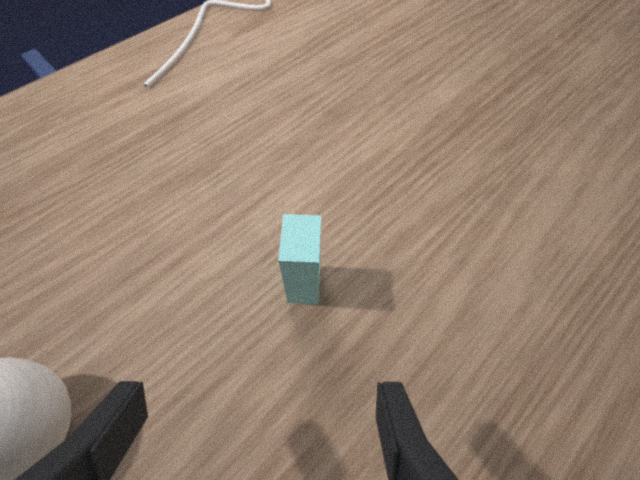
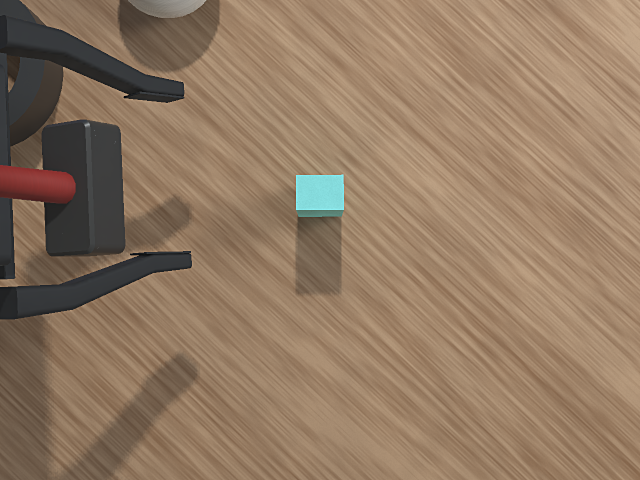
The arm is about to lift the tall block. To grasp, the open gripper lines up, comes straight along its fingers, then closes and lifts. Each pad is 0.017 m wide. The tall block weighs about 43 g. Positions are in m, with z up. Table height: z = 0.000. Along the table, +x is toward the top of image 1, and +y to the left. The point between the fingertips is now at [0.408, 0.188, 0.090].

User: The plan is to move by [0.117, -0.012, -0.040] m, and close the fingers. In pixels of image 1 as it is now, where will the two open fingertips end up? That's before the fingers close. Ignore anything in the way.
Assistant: [230, 211] and [371, 212]

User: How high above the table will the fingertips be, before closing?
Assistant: 0.050 m

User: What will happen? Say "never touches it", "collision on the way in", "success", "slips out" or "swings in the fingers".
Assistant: success
